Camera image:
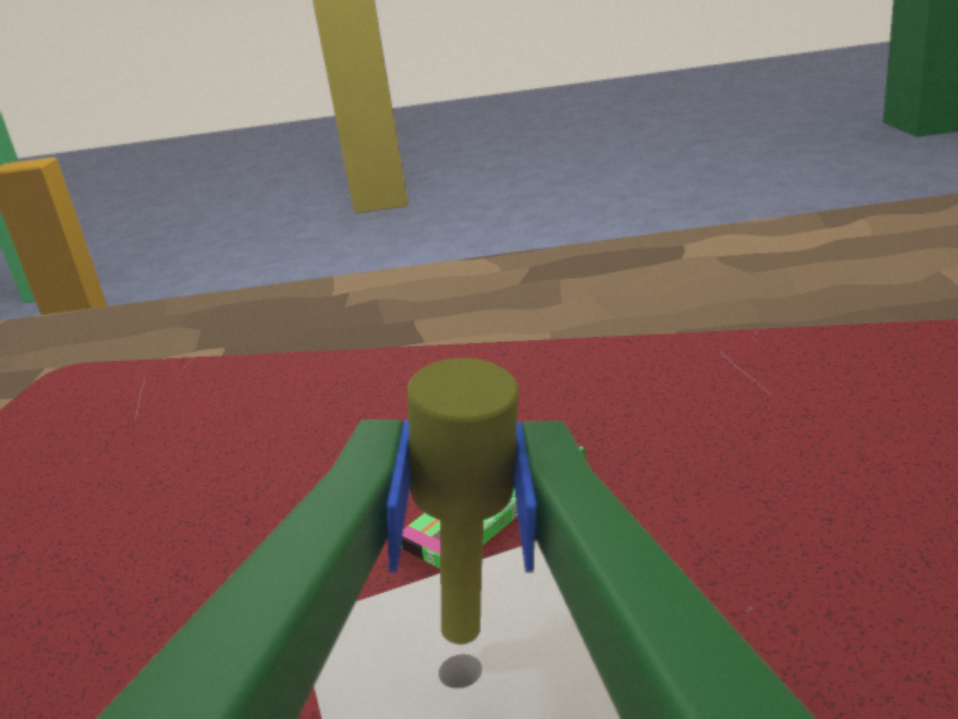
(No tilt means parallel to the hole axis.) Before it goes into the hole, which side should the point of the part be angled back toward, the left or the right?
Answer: It should be angled back toward the right.
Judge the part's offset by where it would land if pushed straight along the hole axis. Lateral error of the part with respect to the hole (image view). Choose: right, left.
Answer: Right
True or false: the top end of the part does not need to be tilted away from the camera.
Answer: False
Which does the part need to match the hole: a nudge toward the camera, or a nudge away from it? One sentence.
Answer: It needs a nudge toward the camera.
